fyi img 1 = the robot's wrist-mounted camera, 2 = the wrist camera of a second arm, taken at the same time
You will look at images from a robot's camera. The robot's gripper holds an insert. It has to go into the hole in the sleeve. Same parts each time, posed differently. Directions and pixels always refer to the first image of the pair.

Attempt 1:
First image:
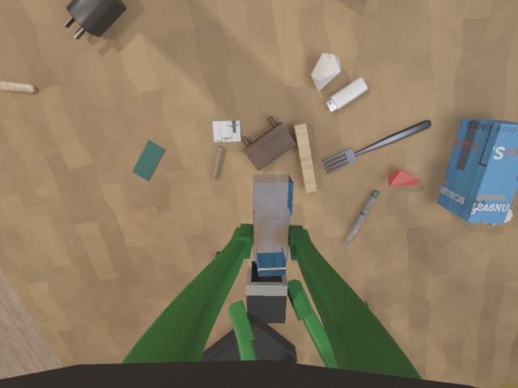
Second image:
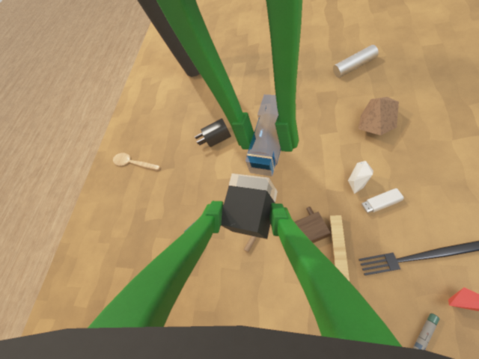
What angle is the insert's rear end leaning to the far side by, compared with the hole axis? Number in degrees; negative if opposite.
6
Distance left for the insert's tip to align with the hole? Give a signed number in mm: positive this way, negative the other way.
2.1
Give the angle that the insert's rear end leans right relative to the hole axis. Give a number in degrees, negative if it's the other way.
0
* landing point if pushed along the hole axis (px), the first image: (270, 277)

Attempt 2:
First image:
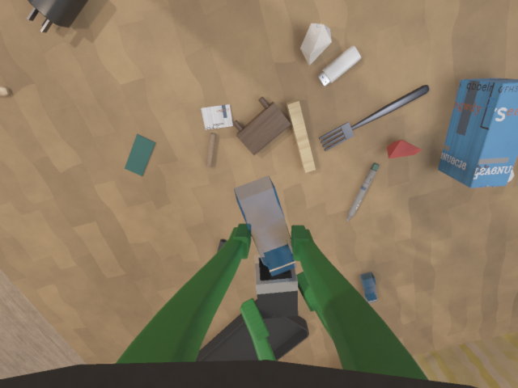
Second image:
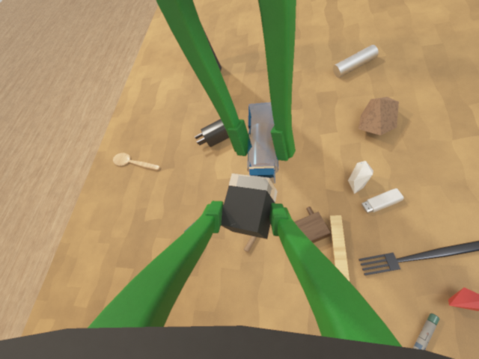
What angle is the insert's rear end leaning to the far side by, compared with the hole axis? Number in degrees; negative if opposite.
0
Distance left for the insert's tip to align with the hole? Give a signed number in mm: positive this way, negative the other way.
3.7
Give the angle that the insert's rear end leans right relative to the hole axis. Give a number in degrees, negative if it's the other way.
-12
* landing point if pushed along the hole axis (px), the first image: (281, 266)

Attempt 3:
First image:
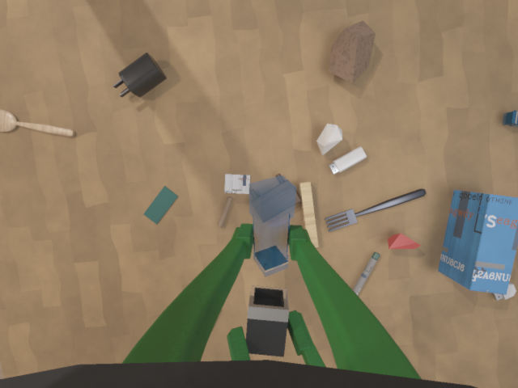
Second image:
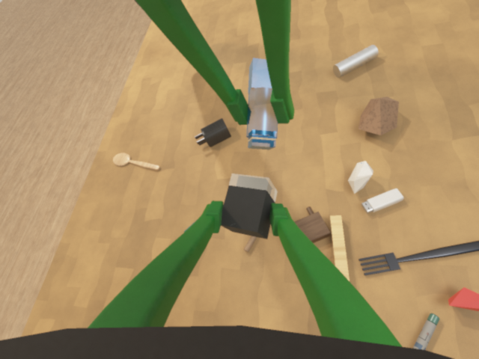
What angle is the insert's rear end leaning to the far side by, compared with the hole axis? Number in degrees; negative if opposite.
-20
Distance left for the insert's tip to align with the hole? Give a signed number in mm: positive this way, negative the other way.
-0.8
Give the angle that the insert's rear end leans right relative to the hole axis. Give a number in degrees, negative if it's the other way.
-3
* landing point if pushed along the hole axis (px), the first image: (267, 298)

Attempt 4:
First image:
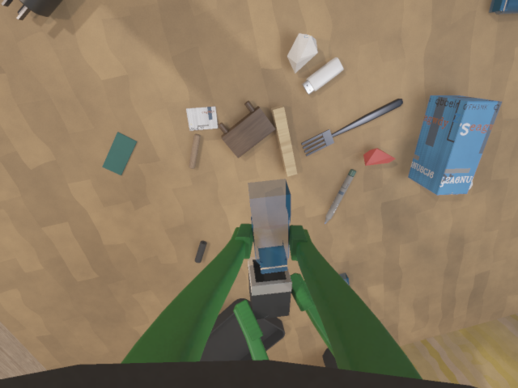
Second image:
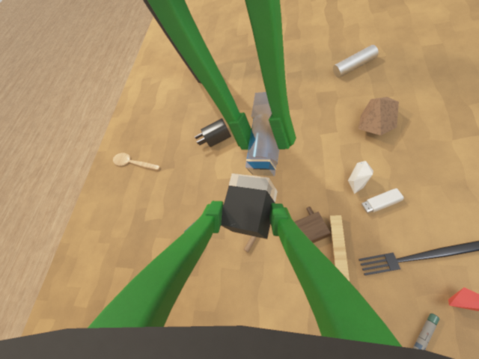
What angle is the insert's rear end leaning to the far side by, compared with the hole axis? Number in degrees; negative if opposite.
-4
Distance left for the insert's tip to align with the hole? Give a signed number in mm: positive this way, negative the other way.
2.0
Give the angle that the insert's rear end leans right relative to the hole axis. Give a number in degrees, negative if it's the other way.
-3
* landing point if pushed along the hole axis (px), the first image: (272, 270)
